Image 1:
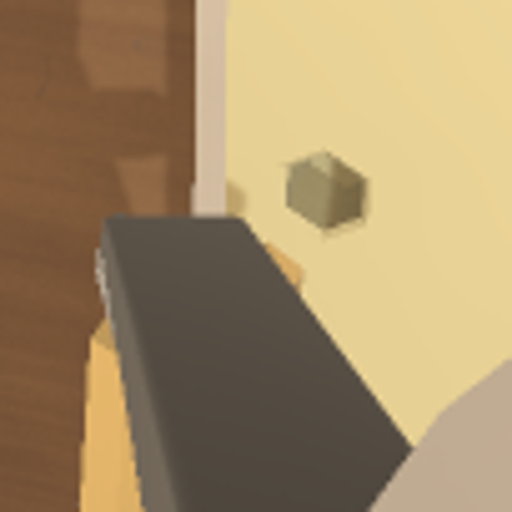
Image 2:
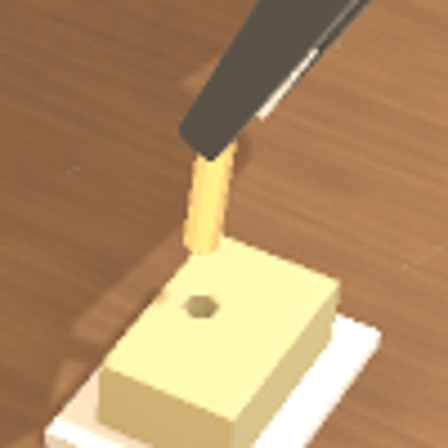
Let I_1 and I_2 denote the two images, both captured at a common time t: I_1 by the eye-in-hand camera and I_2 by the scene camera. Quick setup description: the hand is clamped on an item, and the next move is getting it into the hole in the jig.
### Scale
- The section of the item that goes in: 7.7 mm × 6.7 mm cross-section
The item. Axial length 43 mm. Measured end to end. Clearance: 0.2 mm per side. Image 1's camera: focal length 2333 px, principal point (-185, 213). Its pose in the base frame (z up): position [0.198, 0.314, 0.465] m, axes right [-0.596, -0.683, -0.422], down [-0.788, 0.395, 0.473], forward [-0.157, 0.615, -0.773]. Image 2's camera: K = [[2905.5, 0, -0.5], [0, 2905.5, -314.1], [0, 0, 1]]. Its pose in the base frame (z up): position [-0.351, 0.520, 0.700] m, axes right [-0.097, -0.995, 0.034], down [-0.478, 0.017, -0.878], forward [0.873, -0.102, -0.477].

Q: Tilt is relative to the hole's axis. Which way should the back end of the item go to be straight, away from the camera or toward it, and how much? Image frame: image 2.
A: Toward the camera, 4 degrees.
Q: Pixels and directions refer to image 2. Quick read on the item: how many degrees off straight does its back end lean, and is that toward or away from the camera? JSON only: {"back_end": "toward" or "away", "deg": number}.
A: {"back_end": "away", "deg": 4}
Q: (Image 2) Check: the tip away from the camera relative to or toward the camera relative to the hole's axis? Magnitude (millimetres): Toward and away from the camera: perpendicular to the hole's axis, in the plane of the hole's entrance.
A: 0 mm
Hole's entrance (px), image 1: (322, 195)
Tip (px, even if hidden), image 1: (265, 279)
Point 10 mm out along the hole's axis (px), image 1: (294, 248)
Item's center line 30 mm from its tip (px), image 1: (167, 442)
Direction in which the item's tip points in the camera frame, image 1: [0.41, -0.39, 0.82]
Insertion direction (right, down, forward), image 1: [0.42, -0.47, 0.77]
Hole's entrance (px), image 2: (200, 304)
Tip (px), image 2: (200, 246)
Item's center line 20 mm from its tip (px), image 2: (212, 169)
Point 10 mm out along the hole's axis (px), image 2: (203, 269)
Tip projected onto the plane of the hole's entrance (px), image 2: (196, 302)
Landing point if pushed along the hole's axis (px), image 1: (311, 194)
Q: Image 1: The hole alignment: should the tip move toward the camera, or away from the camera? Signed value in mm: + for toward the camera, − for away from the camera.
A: 0
